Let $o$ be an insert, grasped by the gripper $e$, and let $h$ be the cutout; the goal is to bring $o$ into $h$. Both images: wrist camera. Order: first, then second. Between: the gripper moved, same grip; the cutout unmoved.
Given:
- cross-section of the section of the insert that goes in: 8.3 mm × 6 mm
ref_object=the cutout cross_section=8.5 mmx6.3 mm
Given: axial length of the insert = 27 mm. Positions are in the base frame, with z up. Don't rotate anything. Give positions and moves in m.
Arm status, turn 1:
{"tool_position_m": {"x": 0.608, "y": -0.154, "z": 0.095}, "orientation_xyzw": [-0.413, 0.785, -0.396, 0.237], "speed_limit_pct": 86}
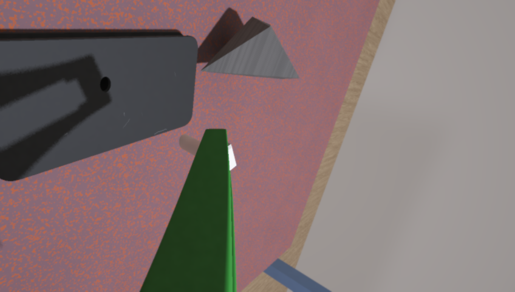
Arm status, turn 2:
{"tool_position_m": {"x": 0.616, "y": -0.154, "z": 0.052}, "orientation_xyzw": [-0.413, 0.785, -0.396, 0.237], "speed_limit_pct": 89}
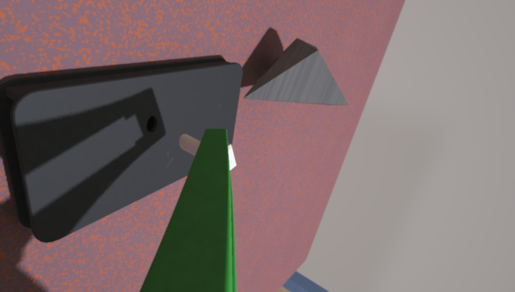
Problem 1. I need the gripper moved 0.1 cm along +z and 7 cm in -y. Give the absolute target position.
{"x": 0.616, "y": -0.224, "z": 0.053}
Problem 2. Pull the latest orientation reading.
[-0.413, 0.785, -0.396, 0.237]
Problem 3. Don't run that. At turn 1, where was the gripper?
{"x": 0.608, "y": -0.154, "z": 0.095}
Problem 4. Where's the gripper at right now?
{"x": 0.616, "y": -0.154, "z": 0.052}
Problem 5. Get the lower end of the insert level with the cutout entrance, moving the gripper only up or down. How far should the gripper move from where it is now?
{"x": 0.000, "y": 0.000, "z": -0.019}
